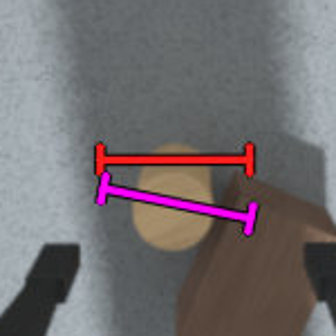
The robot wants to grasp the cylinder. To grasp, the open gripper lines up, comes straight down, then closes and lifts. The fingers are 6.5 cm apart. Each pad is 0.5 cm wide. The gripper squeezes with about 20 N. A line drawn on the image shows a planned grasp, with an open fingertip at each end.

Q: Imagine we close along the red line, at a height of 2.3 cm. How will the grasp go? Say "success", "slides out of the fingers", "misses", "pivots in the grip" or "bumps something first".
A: slides out of the fingers
